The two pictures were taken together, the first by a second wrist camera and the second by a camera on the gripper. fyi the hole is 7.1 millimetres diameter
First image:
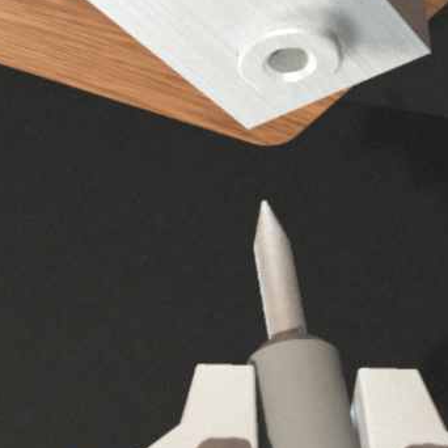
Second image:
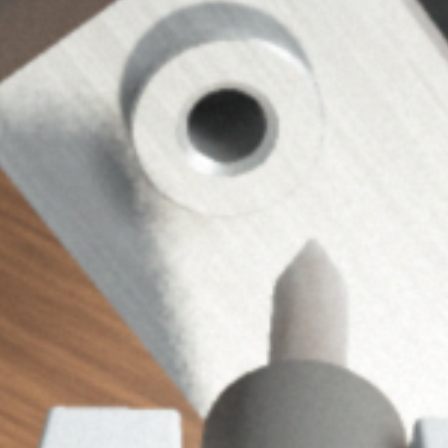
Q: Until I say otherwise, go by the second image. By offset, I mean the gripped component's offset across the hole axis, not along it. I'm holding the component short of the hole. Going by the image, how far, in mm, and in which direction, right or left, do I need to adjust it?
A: 4.5 mm, left
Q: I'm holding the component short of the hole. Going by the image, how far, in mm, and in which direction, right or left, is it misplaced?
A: 4.5 mm, right
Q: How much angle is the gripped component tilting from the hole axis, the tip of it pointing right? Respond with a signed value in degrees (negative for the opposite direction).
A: +8.2
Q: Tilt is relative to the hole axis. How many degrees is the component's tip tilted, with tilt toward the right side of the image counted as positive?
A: 8.2°
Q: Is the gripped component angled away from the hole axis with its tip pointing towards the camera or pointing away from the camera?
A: Towards
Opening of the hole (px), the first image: x=289, y=64
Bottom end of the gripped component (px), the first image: x=264, y=202
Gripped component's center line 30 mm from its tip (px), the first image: x=294, y=374
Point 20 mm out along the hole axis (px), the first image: x=292, y=164
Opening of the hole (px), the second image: x=227, y=129
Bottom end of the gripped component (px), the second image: x=313, y=241
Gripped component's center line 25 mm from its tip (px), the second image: x=305, y=420
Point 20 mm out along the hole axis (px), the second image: x=244, y=211
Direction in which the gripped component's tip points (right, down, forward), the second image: [0.21, -0.44, 0.87]
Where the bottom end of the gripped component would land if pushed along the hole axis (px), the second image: x=280, y=126
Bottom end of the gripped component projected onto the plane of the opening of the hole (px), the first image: x=261, y=66
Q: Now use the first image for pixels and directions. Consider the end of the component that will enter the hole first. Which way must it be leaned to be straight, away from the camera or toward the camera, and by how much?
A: Toward the camera, 5.4°
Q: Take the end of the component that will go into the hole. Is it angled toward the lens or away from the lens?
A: Away from the lens
